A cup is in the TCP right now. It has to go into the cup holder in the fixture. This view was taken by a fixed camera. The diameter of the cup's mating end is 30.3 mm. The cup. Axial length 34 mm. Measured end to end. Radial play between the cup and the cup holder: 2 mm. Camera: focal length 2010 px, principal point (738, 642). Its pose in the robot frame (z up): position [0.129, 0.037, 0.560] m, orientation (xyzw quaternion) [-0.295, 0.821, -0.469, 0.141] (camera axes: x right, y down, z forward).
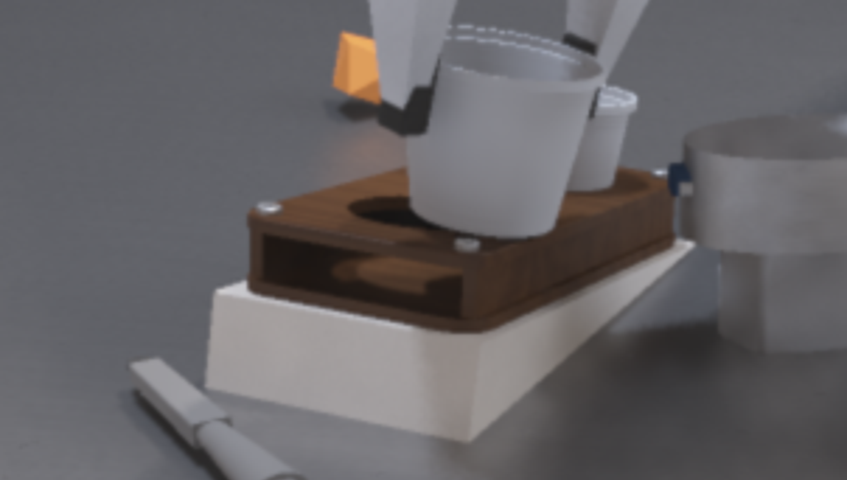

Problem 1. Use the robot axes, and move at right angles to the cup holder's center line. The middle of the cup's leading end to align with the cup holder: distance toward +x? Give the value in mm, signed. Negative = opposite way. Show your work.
Move to the right ≈ -11.7 mm, along [-0.72, -0.69, -0.07]
Move away from the viewer ≈ 10.6 mm, along [0.70, -0.70, -0.14]
x: -11.7 × -0.72 + 10.6 × 0.7 = 15.8 mm
=> +15.8
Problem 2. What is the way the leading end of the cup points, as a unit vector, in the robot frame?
[0.06, 0.13, -0.99]
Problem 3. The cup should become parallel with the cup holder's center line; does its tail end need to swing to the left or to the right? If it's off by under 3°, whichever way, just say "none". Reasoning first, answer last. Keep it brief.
Leading end at (482, 213)
30 mm back along its center line: (499, 71)
If it were straight, that would be at (489, 67)
The difference has a component of 9.5 px to the right
At about 4.92 px/mm, that's 9.5 / 4.92 = 1.9 mm
Its tail end leans asin(1.9 / 30) = 4° that way, so its leading end points to the left
=> Left
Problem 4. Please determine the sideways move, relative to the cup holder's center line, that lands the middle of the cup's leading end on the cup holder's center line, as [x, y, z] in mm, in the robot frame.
[15.7, 0.7, -0.7]
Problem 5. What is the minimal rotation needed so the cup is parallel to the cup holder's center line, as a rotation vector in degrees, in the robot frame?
[1, 6, 1]
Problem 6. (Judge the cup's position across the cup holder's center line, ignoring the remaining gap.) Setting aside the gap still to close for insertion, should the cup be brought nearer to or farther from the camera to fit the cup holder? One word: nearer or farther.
farther
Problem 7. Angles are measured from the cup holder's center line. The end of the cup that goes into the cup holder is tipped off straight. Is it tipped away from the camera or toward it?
away
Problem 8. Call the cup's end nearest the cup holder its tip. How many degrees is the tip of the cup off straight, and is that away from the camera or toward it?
5°, away from the camera
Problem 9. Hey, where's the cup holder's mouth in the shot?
(427, 212)
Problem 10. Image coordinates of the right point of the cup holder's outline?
(507, 218)
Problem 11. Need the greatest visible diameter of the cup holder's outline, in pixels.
160 px
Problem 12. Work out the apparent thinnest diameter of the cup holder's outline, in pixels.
33 px
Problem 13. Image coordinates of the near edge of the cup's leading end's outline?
(482, 234)
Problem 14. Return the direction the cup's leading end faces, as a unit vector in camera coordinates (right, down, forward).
[-0.17, 0.87, 0.46]
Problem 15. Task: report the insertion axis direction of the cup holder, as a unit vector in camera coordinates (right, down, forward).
[-0.10, 0.92, 0.39]
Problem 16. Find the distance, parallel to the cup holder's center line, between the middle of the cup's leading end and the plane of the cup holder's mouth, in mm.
2.8 mm
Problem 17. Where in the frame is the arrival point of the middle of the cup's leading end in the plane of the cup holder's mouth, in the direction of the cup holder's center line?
(482, 226)
